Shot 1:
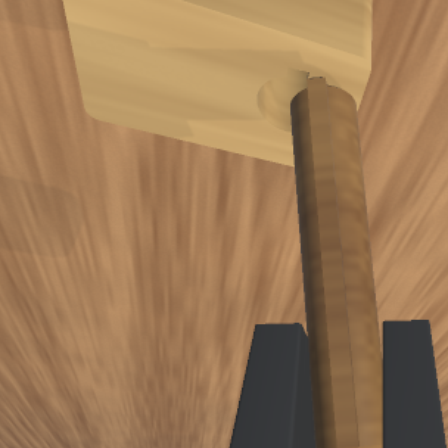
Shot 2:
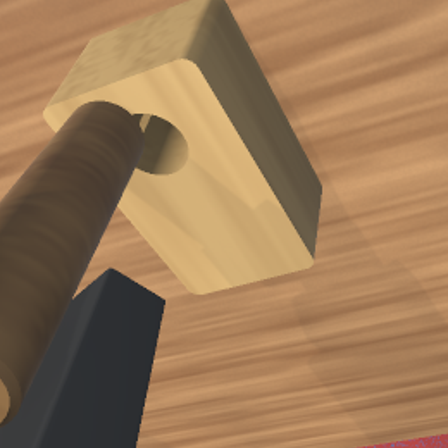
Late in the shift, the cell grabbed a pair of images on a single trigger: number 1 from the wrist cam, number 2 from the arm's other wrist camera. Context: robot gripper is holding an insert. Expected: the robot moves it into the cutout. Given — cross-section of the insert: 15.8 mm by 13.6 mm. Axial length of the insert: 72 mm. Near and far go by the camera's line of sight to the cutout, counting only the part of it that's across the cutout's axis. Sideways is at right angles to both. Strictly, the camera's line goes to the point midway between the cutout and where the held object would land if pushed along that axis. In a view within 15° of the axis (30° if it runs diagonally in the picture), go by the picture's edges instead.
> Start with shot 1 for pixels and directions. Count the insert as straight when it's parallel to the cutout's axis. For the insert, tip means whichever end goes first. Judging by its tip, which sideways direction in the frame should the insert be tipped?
Right

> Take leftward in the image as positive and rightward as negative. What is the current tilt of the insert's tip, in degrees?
8°

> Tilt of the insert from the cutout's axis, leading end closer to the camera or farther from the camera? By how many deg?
13 degrees closer

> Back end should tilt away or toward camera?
toward

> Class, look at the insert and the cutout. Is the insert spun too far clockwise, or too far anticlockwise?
anticlockwise

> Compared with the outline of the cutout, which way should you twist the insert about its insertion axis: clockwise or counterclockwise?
Twist it clockwise.

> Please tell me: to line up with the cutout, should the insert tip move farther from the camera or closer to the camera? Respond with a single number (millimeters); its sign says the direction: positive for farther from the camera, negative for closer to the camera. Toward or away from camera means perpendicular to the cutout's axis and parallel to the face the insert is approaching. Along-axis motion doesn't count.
+4.3

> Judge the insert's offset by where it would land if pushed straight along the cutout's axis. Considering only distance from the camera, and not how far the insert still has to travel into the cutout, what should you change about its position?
Move it farther from the camera

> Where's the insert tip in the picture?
(323, 104)

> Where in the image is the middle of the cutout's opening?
(291, 106)

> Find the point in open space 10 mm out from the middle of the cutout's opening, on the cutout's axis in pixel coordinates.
(287, 140)

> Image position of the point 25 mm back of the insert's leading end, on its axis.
(333, 216)

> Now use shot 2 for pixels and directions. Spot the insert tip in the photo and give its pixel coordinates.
(107, 135)

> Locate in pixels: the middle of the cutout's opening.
(151, 145)

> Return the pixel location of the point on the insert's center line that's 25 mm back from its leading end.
(71, 192)

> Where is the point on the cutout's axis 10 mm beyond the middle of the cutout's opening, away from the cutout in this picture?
(138, 176)

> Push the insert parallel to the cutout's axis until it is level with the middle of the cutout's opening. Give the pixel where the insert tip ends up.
(111, 127)

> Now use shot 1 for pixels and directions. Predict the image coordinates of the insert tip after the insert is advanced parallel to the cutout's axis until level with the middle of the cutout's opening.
(323, 95)
